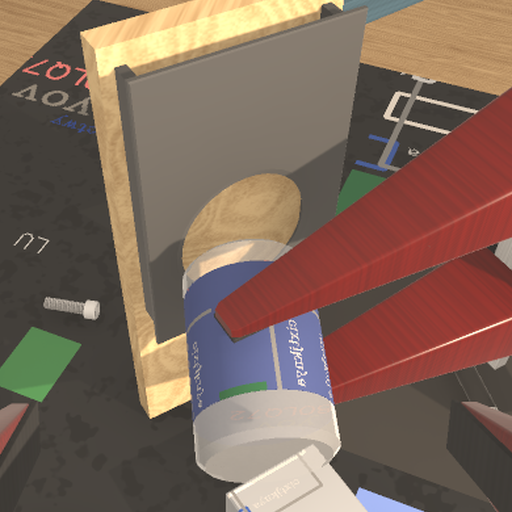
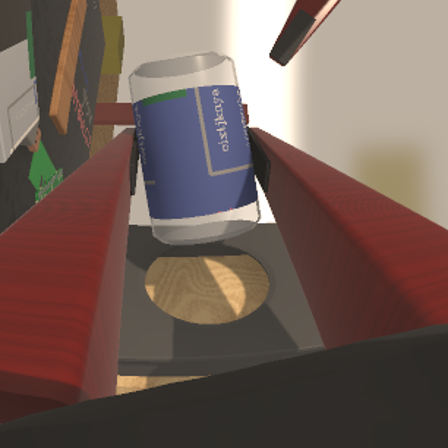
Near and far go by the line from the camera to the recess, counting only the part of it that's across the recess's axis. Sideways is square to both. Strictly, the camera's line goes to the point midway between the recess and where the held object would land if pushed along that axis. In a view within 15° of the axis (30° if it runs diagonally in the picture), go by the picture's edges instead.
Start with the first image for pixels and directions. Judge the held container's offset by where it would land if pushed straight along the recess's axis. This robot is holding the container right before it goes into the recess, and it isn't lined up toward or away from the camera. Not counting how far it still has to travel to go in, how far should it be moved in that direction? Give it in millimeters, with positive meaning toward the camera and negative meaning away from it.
-3.9 mm
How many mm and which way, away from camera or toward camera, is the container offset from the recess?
3.9 mm toward the camera.
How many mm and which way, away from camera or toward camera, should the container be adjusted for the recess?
3.9 mm away from the camera.
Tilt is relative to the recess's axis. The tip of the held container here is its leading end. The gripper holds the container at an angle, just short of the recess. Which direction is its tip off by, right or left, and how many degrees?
Right, 26.2 degrees
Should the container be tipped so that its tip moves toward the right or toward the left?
Its tip should move toward the left.
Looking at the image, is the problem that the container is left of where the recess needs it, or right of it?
It's left of it.
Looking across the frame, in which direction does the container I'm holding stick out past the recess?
To the left.
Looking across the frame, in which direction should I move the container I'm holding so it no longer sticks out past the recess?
To the right.
